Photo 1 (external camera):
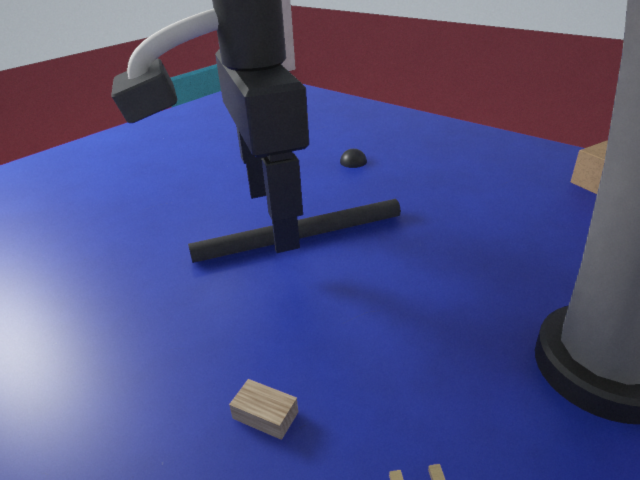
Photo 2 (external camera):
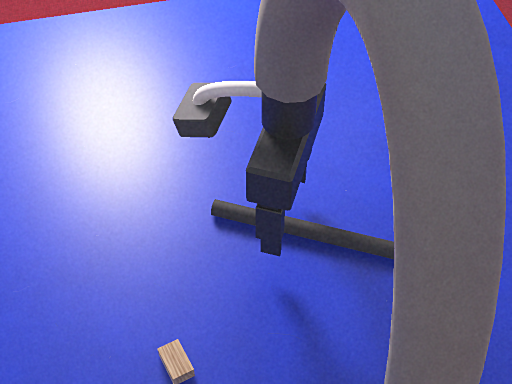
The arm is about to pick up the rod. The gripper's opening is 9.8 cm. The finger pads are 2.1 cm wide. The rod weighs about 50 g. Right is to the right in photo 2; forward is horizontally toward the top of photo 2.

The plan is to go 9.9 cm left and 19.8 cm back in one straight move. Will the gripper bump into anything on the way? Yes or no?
No
